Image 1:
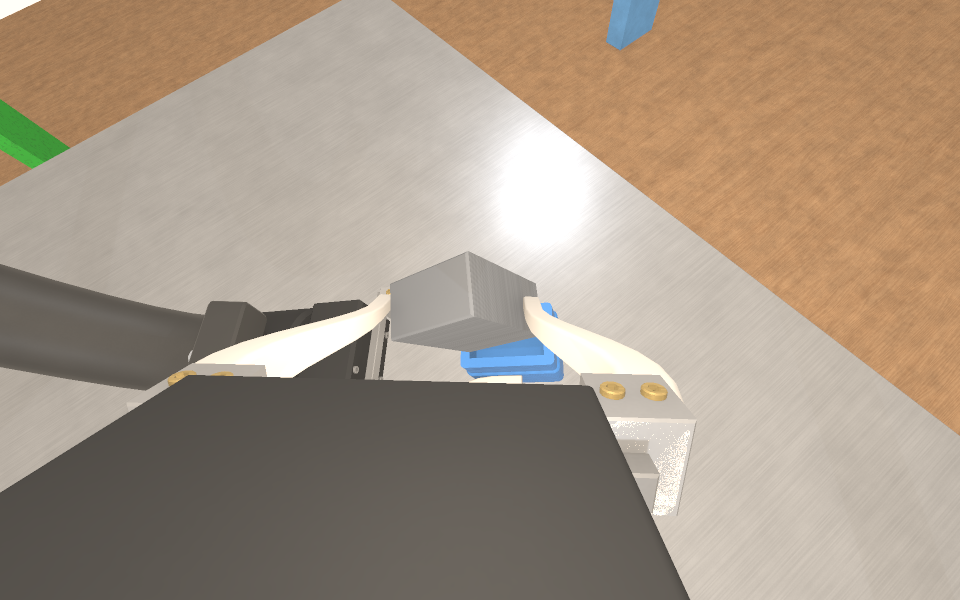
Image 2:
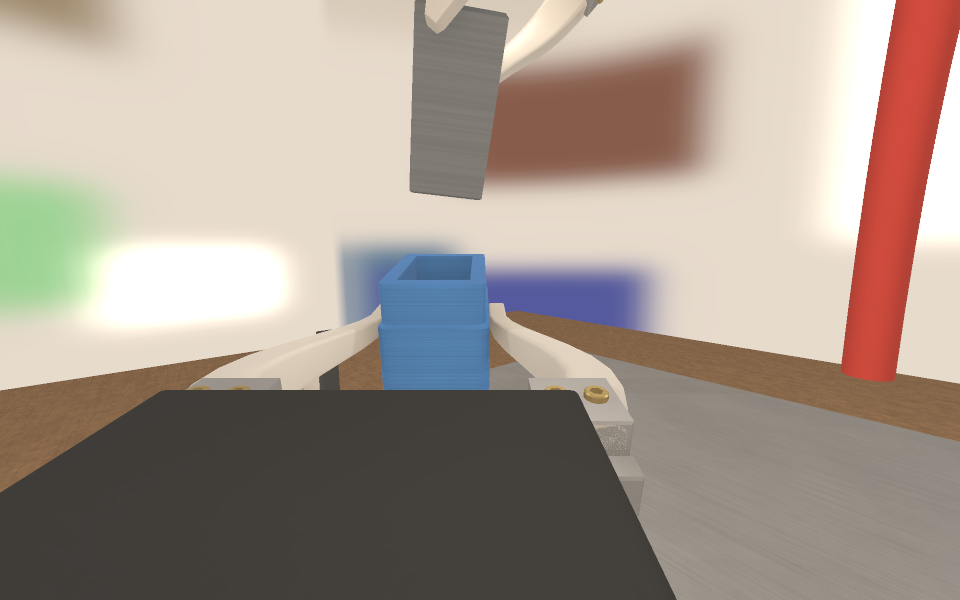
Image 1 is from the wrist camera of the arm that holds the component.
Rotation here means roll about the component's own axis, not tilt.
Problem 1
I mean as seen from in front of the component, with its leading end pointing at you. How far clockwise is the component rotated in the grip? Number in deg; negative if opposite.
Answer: 8
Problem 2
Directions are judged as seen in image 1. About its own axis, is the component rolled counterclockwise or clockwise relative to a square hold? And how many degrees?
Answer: Counterclockwise, 8 deg
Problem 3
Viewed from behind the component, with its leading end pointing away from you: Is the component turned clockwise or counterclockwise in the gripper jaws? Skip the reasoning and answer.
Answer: Counterclockwise
